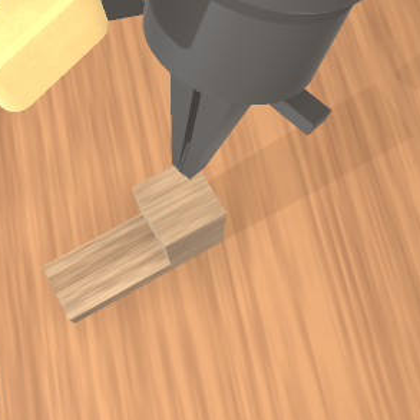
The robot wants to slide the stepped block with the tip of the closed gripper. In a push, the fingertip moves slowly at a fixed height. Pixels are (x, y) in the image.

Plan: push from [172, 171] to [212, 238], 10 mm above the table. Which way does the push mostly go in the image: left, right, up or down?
down

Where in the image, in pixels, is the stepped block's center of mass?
[156, 234]

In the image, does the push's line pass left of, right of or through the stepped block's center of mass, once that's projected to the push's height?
Right of it

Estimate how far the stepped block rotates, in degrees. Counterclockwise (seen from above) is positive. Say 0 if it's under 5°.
-41
